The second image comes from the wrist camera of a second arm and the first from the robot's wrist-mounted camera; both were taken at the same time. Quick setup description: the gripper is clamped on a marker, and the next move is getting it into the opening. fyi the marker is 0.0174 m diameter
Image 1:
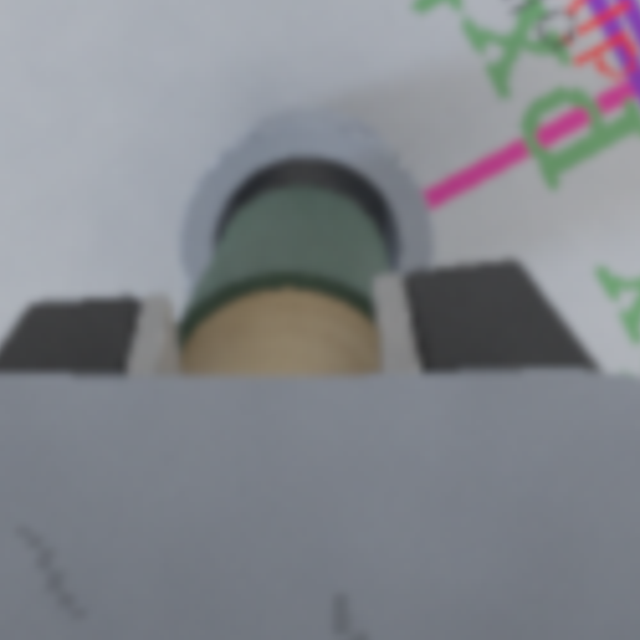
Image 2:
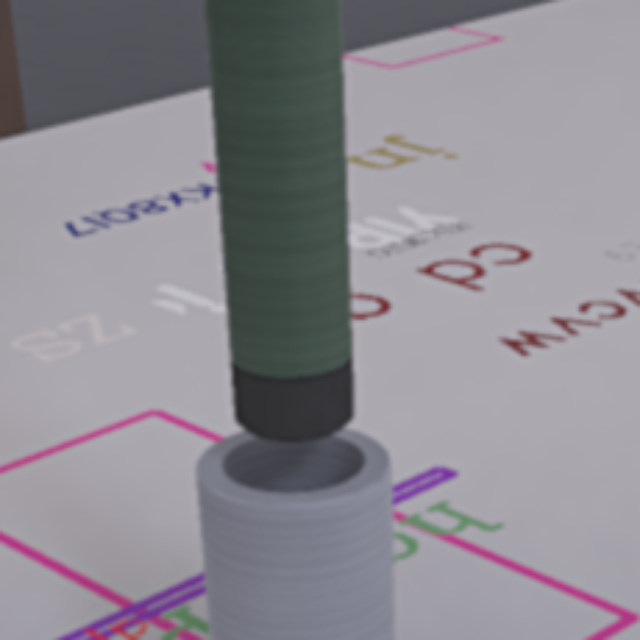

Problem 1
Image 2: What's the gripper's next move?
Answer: It's lined up and straight, so guide it straight in.
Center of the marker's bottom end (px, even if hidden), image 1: x=302, y=259
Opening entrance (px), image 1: x=306, y=248
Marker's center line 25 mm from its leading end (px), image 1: x=299, y=291
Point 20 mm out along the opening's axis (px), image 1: x=304, y=270
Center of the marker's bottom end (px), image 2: x=295, y=420
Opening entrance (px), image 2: x=293, y=461
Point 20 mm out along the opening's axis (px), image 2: x=286, y=329
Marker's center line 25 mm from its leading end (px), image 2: x=286, y=248
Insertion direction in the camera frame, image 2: [0.01, 0.83, 0.56]
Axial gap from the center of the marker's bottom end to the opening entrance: 7 mm
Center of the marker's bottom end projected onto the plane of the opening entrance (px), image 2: x=297, y=462
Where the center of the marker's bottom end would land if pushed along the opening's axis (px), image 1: x=303, y=252

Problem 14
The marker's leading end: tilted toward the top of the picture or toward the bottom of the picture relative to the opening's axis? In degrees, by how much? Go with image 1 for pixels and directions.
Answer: 0°
